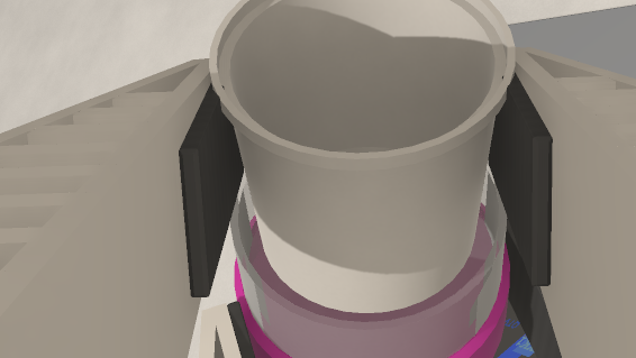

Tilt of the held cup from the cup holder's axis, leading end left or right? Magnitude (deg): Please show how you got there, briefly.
Leading end at (367, 223)
30 mm back along its center line: (362, 79)
If it were straight, that would be at (360, 91)
The difference has a component of 3.3 px right
At about 7.47 px/mm, that's 3.3 / 7.47 = 0.4 mm
Its back end leans asin(0.4 / 30) = 1° that way, so its leading end points left
So: left, 1 degree
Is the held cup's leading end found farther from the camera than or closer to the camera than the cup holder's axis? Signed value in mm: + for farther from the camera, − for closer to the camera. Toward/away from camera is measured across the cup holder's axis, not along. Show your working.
Leading end at (367, 223), cup holder at (367, 206)
Gap along the axis ≈ 3.2 mm
Pushed straight in, it lands at (368, 235)
Its miss has a component of 29.3 px closer to the camera
Scale that way ≈ 5.2 px/mm
Offset = 29.3 / 5.2 = 5.6 mm
So: -5.6
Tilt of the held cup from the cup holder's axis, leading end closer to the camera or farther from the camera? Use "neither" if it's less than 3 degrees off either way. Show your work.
If it were straight, the held cup would be seen about 36° from end-on
It's seen about 40° from end-on
Its back end leans 40 - 36 = 4° farther from the camera, so its leading end points closer to the camera
So: closer
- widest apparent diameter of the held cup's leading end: 213 px
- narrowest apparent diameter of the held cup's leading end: 165 px
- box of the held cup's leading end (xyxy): [262, 146, 475, 312]
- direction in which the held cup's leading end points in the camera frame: [0.04, 0.75, 0.66]
